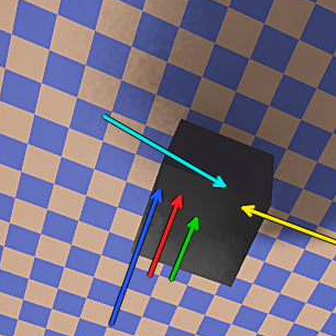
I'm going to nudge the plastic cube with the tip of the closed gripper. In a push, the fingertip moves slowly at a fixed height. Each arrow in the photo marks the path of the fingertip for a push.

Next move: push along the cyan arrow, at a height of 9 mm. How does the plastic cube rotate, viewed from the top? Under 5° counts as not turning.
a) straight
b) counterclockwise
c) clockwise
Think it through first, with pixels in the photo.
The push goes from [104, 116] to [224, 185].
In the photo, it goes mostly right.
The center of mass is at [205, 201]. Projected to the push's height, it's at [207, 194].
The push's line passes above the center of mass.
Pushing right, above the center of mass, turns it clockwise.
Answer: c
